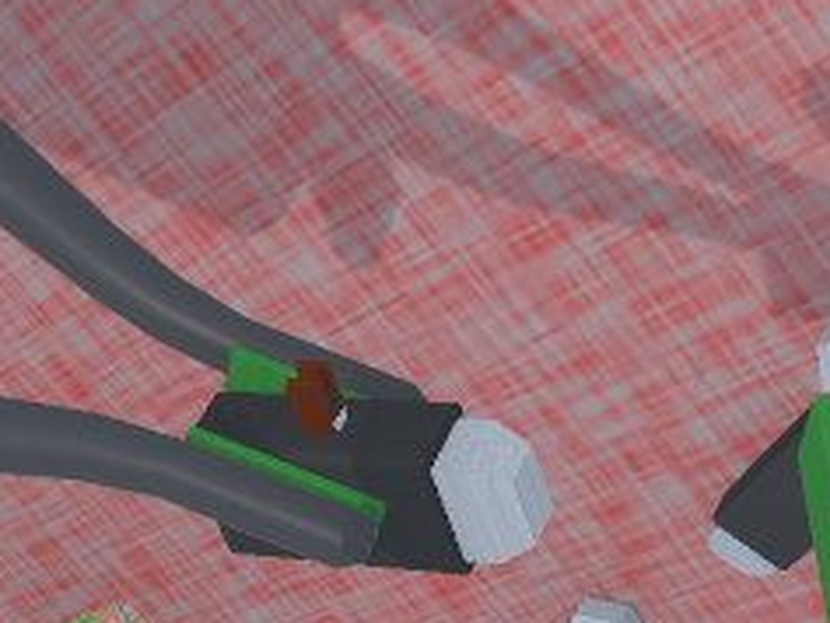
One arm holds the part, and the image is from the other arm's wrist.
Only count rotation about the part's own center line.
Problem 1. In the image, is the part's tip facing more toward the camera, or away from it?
toward
